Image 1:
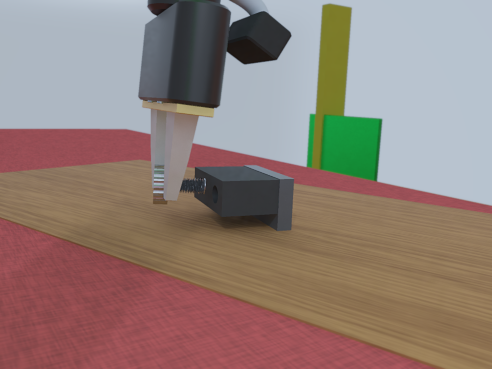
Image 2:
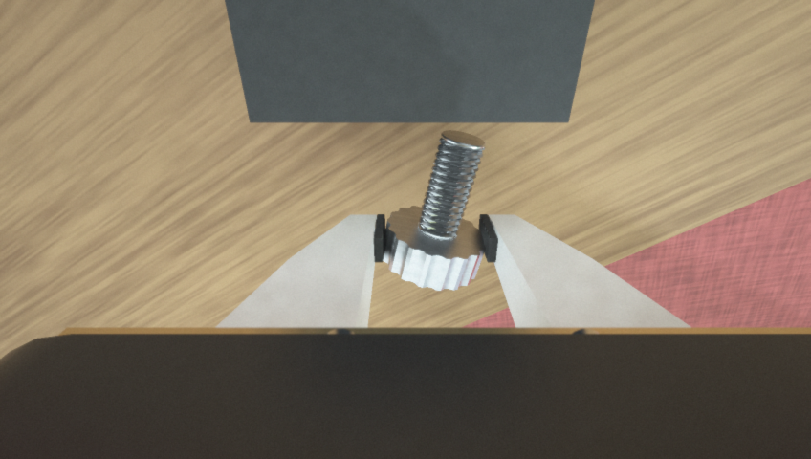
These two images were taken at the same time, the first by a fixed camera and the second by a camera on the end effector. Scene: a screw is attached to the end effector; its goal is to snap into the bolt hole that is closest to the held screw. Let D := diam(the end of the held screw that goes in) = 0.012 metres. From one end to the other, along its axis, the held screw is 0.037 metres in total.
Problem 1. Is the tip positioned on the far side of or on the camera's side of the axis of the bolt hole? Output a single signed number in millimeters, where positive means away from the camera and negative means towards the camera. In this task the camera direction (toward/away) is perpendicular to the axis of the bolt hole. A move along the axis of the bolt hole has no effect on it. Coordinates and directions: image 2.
-6.2
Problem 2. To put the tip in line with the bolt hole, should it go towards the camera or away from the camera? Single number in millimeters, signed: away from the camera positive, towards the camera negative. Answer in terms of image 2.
6.2
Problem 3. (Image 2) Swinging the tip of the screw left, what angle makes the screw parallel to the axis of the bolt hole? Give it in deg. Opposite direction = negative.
11.3
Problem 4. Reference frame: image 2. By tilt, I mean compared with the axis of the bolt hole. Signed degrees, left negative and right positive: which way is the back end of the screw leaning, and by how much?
-11.3°
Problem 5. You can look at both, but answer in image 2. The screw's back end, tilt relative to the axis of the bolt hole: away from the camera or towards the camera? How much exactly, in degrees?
towards, 3.9 degrees
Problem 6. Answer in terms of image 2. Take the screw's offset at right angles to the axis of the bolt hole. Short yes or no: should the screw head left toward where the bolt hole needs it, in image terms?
No
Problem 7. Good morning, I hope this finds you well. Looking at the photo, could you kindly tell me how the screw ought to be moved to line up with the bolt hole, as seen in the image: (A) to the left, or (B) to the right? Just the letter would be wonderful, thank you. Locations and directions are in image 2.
B
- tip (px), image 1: [205, 186]
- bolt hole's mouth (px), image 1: [215, 194]
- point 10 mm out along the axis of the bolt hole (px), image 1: [201, 195]
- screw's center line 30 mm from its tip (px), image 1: [163, 184]
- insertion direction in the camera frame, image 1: [0.93, -0.03, 0.37]
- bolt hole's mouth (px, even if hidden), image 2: [487, 108]
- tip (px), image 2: [463, 137]
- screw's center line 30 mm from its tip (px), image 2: [434, 238]
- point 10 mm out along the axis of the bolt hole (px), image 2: [483, 146]
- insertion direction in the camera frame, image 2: [0.00, -0.85, -0.52]
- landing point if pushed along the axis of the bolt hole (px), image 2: [465, 113]
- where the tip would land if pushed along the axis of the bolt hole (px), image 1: [212, 186]
